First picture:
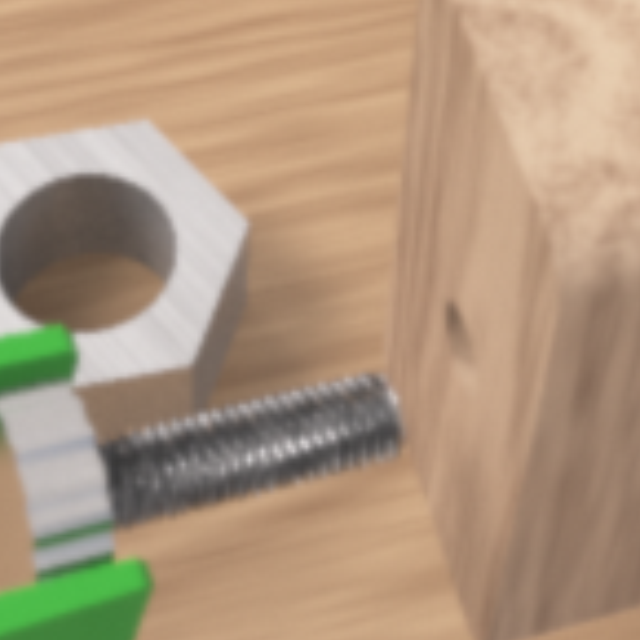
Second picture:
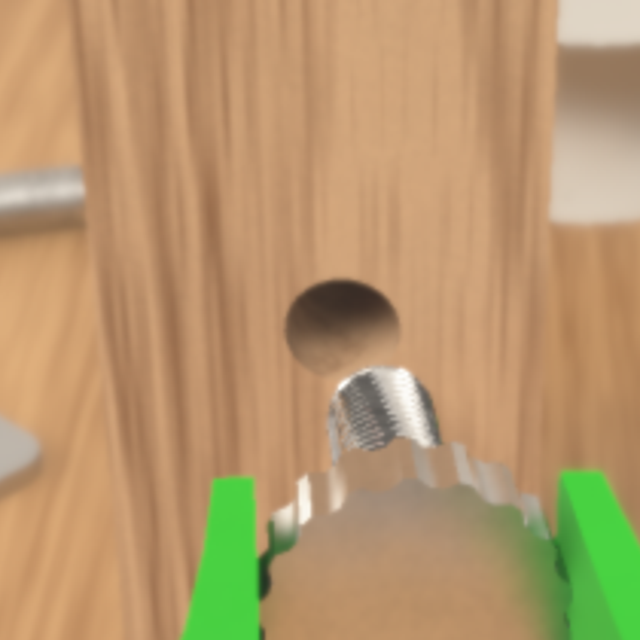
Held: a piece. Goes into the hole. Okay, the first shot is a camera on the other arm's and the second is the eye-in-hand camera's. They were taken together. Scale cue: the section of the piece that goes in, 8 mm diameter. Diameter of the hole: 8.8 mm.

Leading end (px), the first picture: (387, 414)
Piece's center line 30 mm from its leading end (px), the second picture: (409, 588)
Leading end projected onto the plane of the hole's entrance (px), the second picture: (384, 359)
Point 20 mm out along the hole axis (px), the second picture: (329, 478)
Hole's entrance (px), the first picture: (461, 349)
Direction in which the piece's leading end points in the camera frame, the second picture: [-0.04, -0.45, 0.89]
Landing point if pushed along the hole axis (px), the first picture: (469, 393)
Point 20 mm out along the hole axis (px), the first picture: (246, 403)
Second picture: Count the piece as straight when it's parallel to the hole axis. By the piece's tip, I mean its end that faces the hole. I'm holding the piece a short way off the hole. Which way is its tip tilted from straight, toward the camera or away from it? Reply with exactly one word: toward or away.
away
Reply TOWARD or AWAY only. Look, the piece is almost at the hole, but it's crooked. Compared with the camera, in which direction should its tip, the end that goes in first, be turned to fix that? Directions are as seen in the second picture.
TOWARD
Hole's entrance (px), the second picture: (342, 330)
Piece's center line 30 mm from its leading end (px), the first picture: (64, 497)
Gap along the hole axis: 8 mm
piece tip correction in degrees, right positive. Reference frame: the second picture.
4
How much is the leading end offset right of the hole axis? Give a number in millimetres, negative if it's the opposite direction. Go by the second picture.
3
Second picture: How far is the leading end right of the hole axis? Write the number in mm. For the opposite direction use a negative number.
3
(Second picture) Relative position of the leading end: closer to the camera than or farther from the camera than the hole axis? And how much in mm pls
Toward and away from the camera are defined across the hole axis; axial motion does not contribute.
Farther, 2 mm
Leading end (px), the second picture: (380, 414)
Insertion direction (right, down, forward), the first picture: [0.96, -0.17, 0.23]
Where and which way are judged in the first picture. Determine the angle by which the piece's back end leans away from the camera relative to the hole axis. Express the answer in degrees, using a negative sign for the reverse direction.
-12
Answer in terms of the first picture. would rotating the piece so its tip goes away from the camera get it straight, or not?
no
